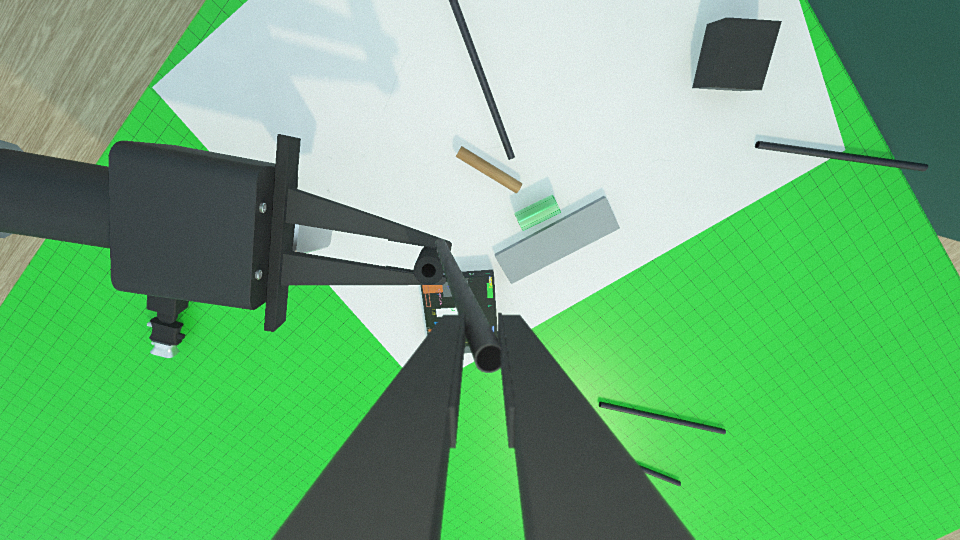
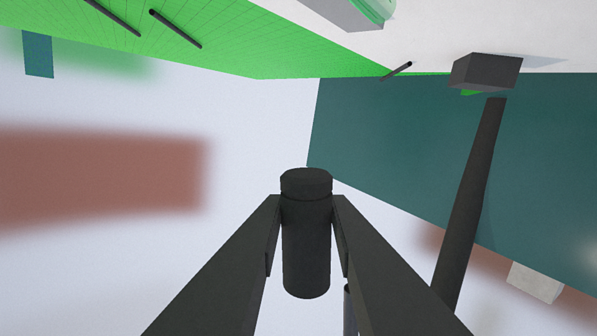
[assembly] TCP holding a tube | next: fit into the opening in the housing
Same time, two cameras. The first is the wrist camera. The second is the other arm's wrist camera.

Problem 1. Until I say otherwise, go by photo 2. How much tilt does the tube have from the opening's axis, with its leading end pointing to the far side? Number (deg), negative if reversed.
-6
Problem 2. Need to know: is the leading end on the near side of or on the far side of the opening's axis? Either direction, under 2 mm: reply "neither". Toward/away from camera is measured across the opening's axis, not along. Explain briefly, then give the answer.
Photo 2: leading end at [351, 288], opening at [306, 282]
Photo 1: leading end at [440, 244], opening at [428, 270]
Let g be the gap along the axis, d the offset away from photo 2's camera, and s the offset to the right in photo 2
s ≈ 15.0 mm
In photo 2 it looks 1.7 mm out along the axis: 0.79 g - 0.61 d + 0.06 s = 1.7
In photo 1 it looks 2.0 mm across the axis (right is positive): 0.98 d - 0.21 s = 2.0
Solving: g = 5.1 mm, d = 5.3 mm
Answer: far side
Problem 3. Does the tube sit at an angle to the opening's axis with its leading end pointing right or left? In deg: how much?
2 degrees left
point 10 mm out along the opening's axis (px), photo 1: [427, 275]
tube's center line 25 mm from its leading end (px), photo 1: [444, 252]
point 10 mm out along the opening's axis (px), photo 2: [306, 308]
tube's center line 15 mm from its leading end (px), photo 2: [351, 321]
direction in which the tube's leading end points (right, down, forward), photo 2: [-0.05, -0.94, -0.33]
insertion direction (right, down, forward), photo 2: [-0.01, -0.97, -0.23]
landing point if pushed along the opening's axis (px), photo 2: [352, 275]
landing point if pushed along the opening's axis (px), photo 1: [440, 242]
